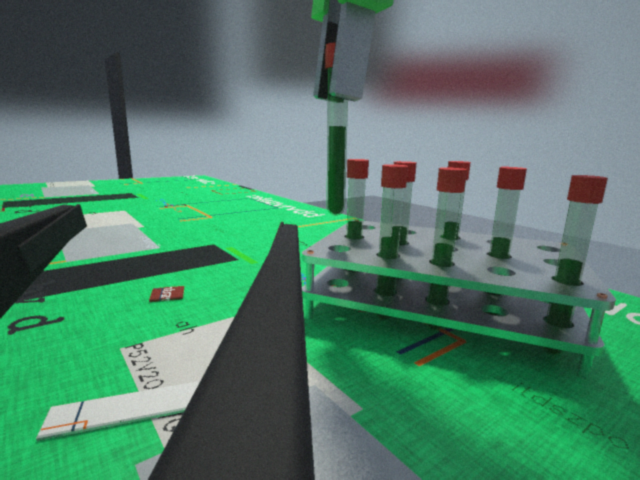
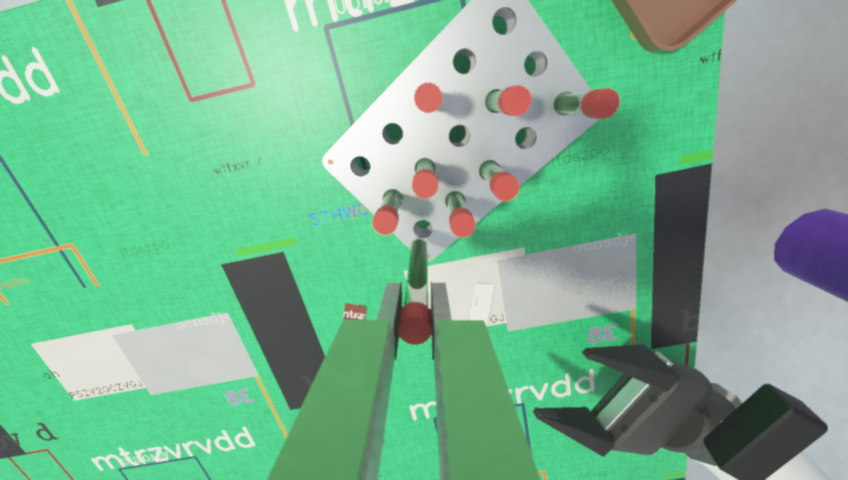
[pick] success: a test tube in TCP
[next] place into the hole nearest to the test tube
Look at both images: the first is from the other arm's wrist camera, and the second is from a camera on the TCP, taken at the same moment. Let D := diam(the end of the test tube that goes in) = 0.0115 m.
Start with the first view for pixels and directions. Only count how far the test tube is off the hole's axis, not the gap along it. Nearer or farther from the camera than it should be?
farther
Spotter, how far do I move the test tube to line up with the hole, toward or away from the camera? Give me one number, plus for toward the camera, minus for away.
+1.2 mm
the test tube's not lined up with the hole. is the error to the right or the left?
to the left
